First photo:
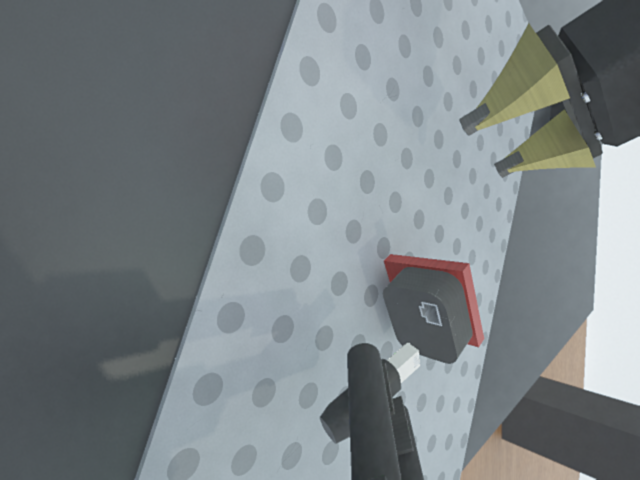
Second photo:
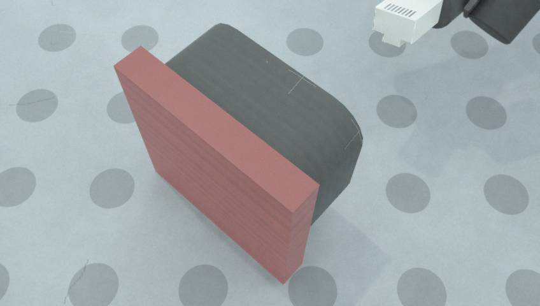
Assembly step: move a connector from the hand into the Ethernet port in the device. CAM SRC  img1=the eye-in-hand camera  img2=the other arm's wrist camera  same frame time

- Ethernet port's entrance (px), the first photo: (431, 313)
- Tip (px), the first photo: (414, 354)
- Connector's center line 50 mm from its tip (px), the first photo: (334, 424)
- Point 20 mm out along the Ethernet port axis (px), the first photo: (412, 338)
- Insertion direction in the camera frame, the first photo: [0.65, -0.51, 0.57]
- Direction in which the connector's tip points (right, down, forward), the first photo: [0.78, -0.49, 0.39]
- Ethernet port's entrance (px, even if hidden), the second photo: (316, 110)
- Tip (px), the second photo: (393, 25)
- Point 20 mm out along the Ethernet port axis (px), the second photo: (365, 63)
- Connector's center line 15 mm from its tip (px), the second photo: (421, 4)
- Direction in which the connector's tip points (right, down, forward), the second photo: [-0.64, 0.53, -0.56]
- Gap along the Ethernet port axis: 29.6 mm
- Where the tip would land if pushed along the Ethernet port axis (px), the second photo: (319, 95)
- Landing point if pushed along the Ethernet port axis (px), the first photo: (442, 315)
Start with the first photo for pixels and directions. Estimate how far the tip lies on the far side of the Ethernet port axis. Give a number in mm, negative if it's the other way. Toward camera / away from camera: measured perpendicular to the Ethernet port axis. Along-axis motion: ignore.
-4.2
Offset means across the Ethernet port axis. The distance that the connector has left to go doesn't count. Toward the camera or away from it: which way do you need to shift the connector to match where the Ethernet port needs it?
Away
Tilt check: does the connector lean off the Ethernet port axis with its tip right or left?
Right
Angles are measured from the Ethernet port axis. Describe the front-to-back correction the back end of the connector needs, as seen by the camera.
Leaning toward the camera
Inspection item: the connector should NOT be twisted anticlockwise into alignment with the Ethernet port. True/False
False
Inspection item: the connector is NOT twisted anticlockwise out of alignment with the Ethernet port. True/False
True
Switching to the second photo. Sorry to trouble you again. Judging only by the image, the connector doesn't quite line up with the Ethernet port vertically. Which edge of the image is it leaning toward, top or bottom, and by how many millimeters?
Top, 1.9 mm
